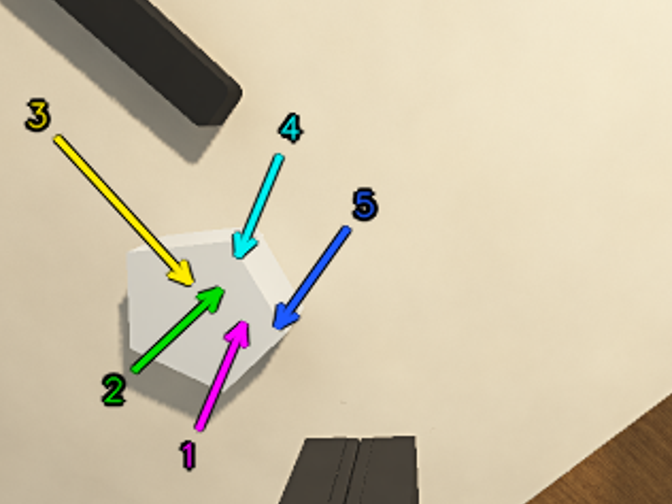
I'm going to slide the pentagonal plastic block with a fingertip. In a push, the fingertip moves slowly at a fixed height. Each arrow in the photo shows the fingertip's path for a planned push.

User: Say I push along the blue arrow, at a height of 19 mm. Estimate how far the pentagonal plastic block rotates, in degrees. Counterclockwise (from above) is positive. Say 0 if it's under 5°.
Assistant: -25
